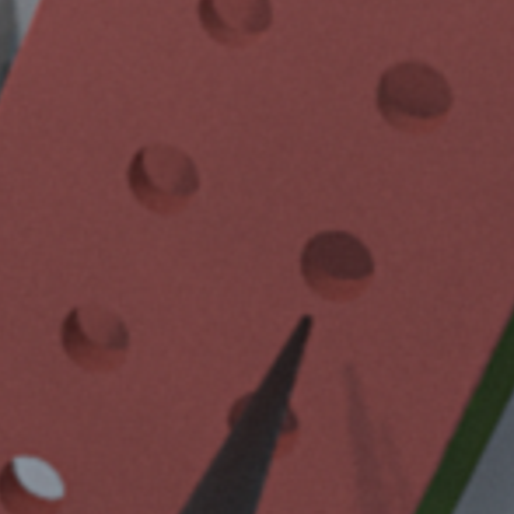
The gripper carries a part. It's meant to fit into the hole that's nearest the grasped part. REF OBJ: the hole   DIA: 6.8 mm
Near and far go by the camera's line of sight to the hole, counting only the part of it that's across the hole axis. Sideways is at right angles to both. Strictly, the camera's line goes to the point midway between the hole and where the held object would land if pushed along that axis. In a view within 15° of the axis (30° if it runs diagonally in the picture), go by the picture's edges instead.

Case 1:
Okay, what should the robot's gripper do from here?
Swing the part's rear end 3 degrees away from the camera, pivoting on its tip. Then push it straight in.
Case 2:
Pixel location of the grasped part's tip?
[306, 320]
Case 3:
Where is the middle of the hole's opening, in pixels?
[336, 266]
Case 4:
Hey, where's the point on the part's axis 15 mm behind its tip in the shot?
[269, 402]
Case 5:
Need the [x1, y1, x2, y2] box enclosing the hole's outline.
[299, 230, 374, 301]
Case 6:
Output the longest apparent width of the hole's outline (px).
77
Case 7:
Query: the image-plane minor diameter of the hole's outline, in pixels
69
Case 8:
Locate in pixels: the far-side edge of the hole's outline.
[321, 297]
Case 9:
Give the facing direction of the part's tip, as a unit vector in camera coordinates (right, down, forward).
[0.17, -0.12, 0.98]
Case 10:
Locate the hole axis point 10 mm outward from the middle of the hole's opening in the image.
[312, 314]
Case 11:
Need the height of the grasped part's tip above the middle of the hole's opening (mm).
11.9
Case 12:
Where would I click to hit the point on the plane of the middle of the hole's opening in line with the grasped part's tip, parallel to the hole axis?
[336, 262]
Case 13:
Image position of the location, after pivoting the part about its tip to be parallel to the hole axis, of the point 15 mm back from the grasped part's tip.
[262, 408]
